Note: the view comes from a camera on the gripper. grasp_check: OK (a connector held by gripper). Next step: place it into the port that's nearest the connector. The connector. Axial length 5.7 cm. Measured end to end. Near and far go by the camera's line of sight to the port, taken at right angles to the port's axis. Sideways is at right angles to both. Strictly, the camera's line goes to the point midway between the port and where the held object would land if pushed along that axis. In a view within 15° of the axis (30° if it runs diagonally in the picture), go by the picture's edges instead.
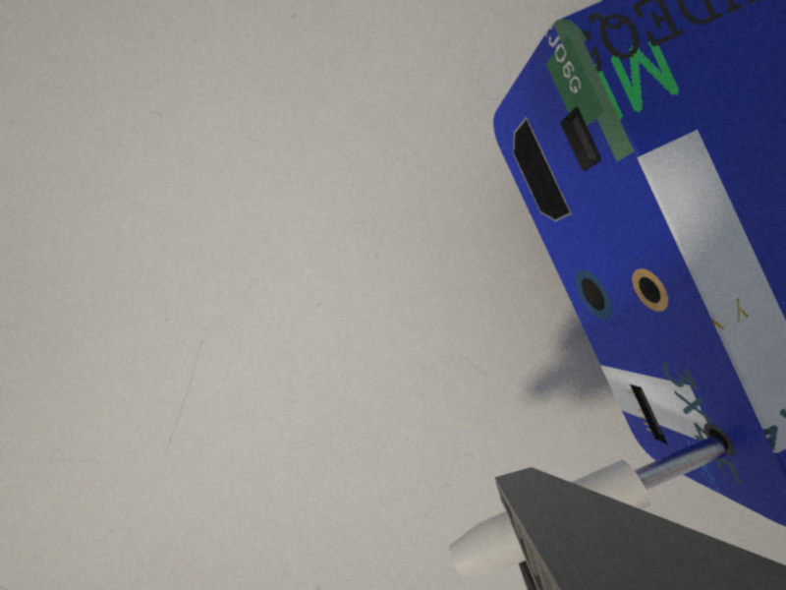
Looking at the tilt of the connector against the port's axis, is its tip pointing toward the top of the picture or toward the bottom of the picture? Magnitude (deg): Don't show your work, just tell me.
3.3° down
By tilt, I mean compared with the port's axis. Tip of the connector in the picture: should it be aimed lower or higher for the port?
higher
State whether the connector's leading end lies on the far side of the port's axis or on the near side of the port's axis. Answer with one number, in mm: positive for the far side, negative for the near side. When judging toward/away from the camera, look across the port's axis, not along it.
-2.0
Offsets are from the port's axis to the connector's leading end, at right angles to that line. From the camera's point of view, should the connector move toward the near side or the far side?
Toward the far side.
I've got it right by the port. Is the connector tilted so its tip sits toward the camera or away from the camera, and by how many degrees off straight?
Tip toward the camera, 5.9°
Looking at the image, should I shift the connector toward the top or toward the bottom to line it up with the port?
Shift it toward the top of the image.
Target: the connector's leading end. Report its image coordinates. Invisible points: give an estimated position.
[720, 445]
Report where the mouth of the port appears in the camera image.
[718, 438]
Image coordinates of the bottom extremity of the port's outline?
[727, 449]
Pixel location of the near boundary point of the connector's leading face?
[723, 443]
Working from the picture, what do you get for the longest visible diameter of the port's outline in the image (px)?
27
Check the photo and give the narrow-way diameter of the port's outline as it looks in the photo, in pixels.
11
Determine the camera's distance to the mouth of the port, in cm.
11.5 cm
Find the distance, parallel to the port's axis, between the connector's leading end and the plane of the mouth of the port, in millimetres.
1.5 mm
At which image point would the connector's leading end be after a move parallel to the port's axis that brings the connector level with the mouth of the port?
[727, 441]
